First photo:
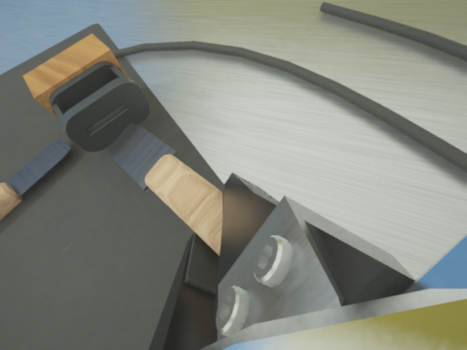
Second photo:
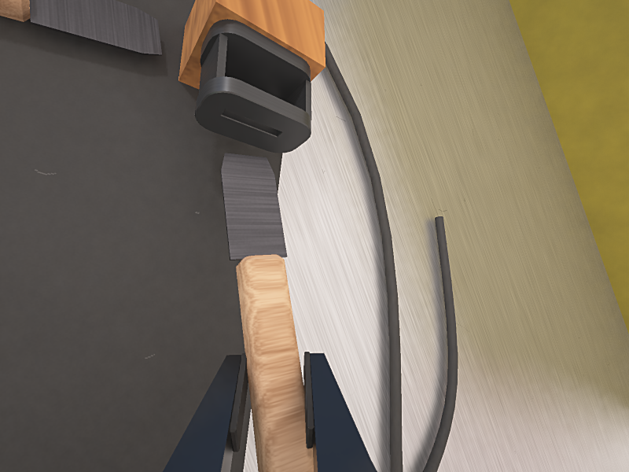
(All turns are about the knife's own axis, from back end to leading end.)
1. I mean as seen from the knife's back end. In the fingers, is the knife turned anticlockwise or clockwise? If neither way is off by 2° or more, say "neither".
clockwise

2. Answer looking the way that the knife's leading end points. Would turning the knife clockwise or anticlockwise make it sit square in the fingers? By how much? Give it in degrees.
24° anticlockwise
